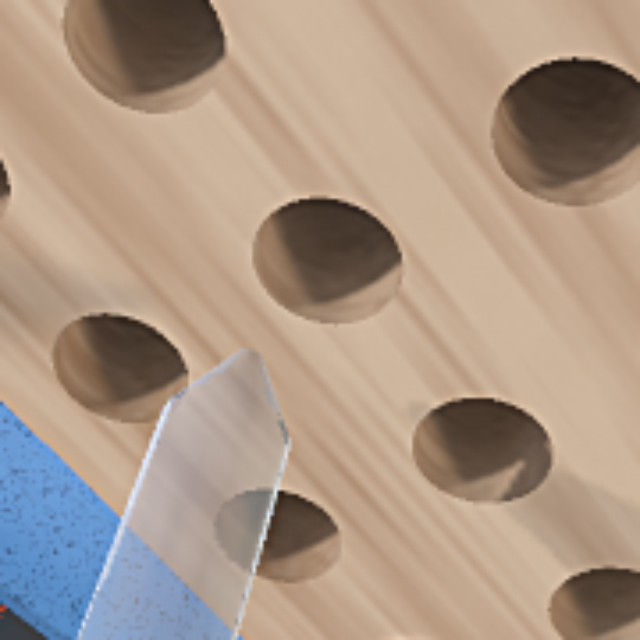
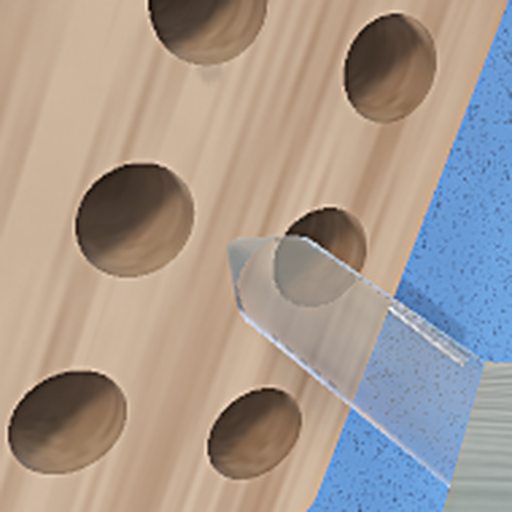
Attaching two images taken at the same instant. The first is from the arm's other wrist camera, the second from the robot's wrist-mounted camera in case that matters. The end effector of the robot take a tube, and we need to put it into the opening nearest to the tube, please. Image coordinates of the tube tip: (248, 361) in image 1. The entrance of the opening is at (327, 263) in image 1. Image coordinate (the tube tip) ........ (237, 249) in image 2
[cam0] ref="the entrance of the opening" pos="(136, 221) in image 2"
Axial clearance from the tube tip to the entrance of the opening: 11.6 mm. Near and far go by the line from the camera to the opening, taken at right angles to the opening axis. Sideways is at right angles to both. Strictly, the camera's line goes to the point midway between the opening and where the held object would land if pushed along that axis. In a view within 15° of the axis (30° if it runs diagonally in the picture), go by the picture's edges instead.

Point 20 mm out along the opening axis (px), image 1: (299, 356)
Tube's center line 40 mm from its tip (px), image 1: (177, 579)
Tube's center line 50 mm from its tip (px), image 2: (409, 378)
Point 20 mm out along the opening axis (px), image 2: (194, 267)
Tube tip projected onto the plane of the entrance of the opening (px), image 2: (204, 224)
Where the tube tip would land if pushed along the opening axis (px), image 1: (266, 308)
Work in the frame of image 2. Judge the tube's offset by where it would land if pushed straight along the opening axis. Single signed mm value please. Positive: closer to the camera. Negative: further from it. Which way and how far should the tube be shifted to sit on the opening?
10
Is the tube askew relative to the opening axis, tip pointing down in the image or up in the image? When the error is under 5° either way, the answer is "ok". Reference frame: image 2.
ok
